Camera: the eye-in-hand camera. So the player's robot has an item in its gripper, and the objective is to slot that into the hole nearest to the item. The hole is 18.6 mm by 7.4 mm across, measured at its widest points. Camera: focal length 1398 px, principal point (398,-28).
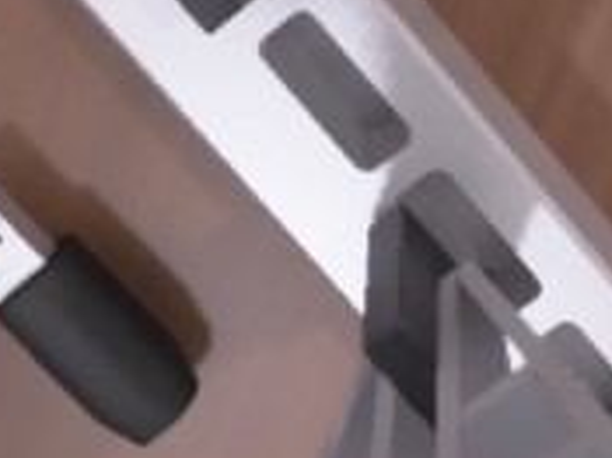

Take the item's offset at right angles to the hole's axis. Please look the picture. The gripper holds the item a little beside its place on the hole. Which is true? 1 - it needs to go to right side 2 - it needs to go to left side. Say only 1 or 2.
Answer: 1
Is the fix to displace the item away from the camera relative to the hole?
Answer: No
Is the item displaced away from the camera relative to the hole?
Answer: Yes
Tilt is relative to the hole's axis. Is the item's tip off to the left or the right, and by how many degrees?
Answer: The left, 2°
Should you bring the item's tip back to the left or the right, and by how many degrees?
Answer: The right, 2°
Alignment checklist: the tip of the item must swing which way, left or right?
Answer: right
